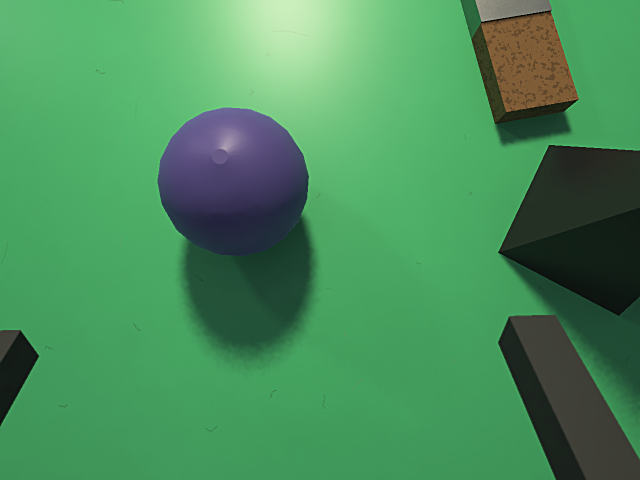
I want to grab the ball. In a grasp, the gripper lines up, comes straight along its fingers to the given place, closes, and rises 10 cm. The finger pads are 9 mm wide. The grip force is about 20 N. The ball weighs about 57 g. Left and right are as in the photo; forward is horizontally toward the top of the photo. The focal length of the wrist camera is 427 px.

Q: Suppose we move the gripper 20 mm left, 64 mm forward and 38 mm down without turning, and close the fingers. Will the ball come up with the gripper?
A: No
